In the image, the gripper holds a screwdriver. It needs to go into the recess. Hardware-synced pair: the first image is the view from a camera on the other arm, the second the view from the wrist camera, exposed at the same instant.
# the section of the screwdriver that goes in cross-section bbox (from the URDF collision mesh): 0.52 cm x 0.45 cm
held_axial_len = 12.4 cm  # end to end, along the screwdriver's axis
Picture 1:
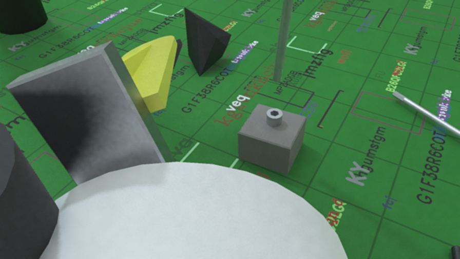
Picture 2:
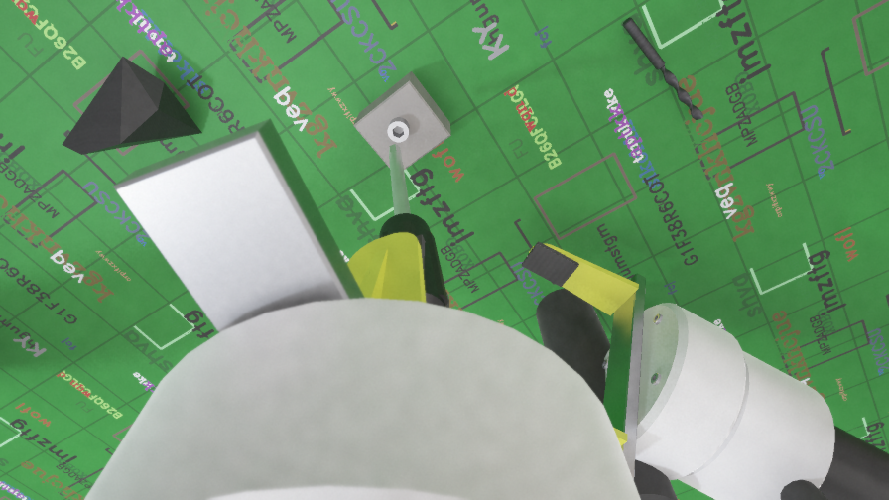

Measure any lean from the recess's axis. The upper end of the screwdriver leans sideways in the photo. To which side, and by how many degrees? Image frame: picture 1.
Right, 3°
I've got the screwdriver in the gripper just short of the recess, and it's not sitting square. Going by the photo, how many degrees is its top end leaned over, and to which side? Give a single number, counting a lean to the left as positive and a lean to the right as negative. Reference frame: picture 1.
-3°
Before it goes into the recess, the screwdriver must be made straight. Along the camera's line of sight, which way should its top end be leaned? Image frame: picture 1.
Away from the camera
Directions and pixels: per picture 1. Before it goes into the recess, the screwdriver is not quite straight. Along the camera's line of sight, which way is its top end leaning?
Toward the camera
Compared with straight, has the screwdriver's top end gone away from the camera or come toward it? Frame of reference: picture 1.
Toward
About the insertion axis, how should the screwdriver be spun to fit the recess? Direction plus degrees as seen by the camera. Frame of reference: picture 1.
CCW 17°
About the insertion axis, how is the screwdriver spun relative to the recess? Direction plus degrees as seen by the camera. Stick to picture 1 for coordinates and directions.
CW 17°
